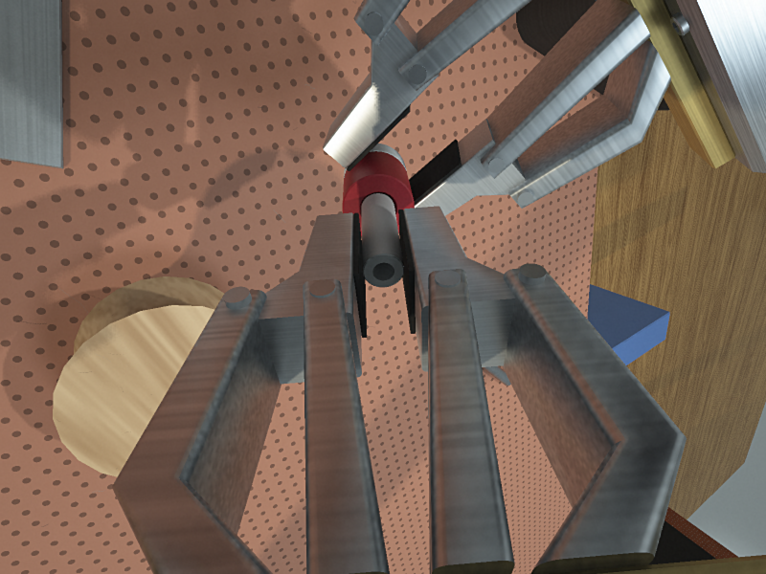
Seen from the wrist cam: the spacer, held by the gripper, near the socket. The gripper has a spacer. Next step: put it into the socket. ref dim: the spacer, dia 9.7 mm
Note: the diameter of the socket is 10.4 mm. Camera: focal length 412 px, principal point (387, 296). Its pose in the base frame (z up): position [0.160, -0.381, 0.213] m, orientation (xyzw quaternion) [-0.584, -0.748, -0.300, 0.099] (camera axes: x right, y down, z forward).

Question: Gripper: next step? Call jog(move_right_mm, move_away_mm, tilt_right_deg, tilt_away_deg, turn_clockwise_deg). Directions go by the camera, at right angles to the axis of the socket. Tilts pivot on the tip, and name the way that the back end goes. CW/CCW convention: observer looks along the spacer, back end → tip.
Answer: jog(0.2, 0.3, 0, 0, 0)

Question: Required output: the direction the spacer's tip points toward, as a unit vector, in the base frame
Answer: [-0.41, 0.30, -0.86]

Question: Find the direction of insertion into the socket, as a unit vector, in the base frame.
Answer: [-0.41, 0.30, -0.86]

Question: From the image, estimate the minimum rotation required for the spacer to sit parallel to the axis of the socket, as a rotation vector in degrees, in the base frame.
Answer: [0, 0, 0]

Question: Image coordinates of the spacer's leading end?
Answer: (377, 208)

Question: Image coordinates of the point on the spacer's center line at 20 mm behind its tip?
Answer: (381, 245)

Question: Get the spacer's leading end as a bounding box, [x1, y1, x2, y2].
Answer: [361, 193, 394, 223]

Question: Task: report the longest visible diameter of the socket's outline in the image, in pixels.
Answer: 36

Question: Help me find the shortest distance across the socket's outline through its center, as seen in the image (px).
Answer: 32

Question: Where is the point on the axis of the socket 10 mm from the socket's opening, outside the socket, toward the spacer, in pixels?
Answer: (380, 226)

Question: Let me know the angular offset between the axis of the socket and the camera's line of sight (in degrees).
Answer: 27.1

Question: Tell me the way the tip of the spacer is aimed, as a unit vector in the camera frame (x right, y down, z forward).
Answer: [-0.06, -0.63, 0.78]

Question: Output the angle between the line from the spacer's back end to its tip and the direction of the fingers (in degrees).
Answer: 0.2

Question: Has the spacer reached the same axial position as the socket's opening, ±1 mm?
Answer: yes

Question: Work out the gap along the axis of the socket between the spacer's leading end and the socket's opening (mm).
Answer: 0.2

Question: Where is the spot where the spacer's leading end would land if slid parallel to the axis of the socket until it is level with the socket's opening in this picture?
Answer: (377, 208)

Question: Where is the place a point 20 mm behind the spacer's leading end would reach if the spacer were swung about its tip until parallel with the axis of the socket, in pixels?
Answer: (381, 245)
